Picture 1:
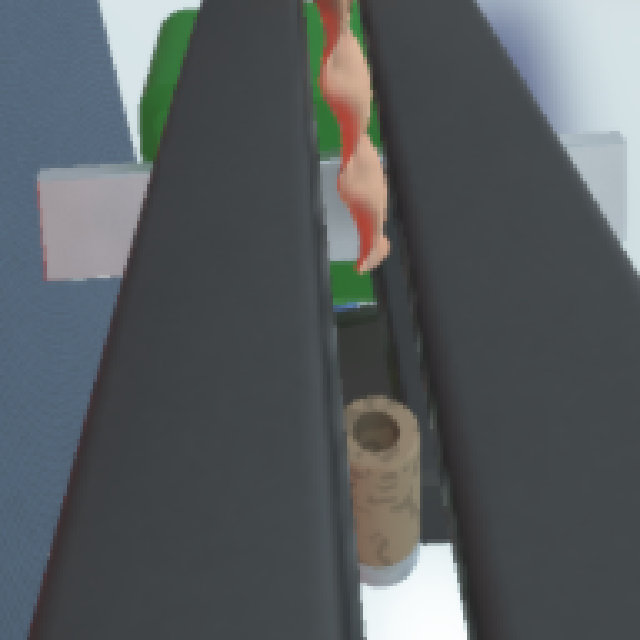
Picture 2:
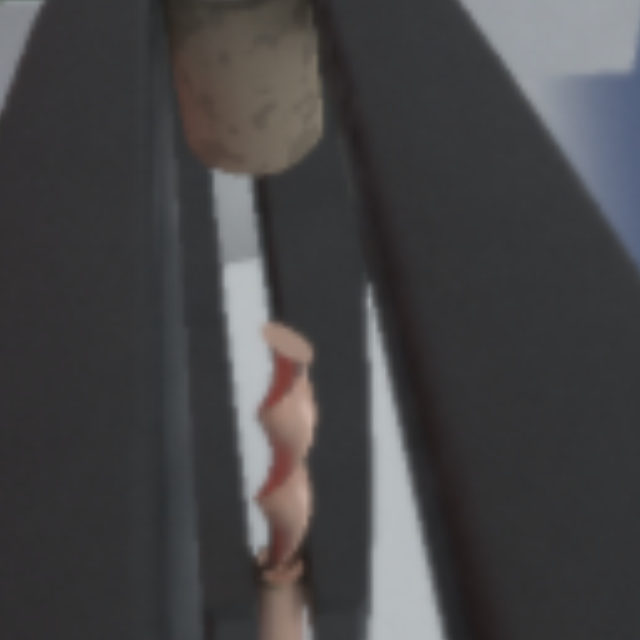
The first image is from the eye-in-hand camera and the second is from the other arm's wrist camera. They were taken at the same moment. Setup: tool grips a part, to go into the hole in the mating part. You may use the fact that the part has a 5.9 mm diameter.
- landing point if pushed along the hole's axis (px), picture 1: (376, 431)
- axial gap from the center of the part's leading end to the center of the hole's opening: 29.4 mm
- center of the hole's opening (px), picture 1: (376, 431)
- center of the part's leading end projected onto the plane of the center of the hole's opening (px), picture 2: (255, 126)
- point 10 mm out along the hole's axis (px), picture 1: (374, 375)
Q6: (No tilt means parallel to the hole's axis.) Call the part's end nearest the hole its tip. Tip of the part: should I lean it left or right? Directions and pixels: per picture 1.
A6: Left.
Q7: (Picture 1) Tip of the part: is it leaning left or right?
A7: Right.
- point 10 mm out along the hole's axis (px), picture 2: (266, 205)
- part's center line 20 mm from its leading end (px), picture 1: (350, 123)
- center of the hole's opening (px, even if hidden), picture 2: (254, 126)
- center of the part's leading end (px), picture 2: (286, 342)
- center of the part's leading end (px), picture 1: (372, 257)
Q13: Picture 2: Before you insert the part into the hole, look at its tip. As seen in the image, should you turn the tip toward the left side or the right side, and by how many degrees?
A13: The left side, 6 degrees
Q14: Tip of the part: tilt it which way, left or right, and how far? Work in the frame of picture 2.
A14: 6° to the left
